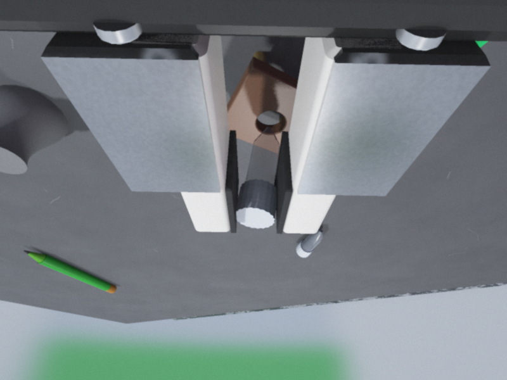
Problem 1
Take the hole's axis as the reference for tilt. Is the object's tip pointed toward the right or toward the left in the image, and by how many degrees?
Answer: Toward the right, 7.6°

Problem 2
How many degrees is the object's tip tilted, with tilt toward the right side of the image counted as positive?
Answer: 7.6°

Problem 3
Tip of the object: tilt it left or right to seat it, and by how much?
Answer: Left by 7.6°

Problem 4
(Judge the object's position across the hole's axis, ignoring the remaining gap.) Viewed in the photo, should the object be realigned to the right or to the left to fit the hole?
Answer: Right

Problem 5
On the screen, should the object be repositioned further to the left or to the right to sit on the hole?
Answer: It should be repositioned further to the right.

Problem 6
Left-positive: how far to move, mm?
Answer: -0.8 mm
